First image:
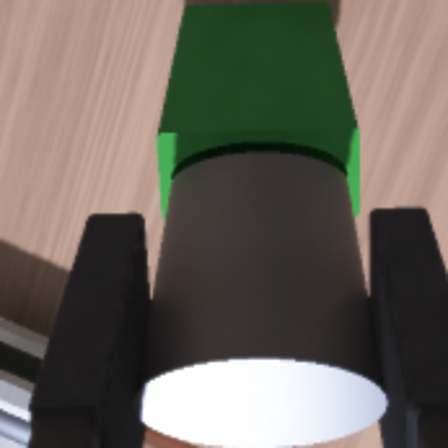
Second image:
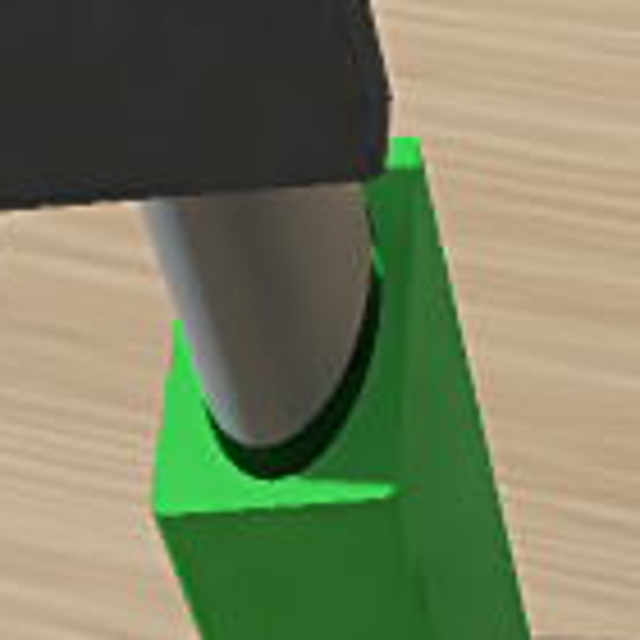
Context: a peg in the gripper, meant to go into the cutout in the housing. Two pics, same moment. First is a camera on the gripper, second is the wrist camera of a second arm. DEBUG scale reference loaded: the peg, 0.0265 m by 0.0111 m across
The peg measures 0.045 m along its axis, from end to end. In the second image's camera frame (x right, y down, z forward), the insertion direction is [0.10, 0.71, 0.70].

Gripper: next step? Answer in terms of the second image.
It's lined up and straight, so push it straight in.
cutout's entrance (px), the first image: x=259, y=175
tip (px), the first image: x=259, y=186
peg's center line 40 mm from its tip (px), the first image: x=259, y=369
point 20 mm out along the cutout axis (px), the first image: x=260, y=250
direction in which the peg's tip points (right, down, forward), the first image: [0.04, -0.29, 0.96]
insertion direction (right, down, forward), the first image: [0.03, -0.29, 0.96]
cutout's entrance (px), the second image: x=291, y=312
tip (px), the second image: x=282, y=280
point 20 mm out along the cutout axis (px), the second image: x=224, y=84
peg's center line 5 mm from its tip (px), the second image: x=266, y=224
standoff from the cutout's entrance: 3 mm
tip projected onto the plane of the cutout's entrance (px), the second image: x=291, y=312
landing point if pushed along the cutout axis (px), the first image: x=258, y=175
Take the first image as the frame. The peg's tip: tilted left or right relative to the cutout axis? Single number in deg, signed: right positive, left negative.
0
